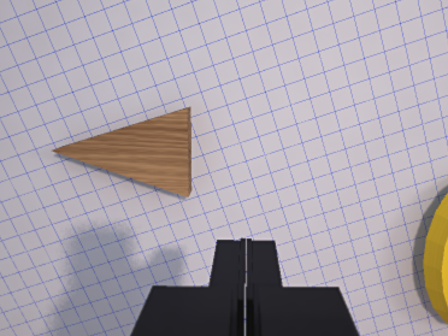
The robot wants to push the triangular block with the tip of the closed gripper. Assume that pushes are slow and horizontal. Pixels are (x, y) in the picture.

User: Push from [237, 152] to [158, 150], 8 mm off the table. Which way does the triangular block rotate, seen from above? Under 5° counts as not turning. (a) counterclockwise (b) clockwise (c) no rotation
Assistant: c

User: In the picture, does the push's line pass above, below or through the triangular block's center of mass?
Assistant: Through it
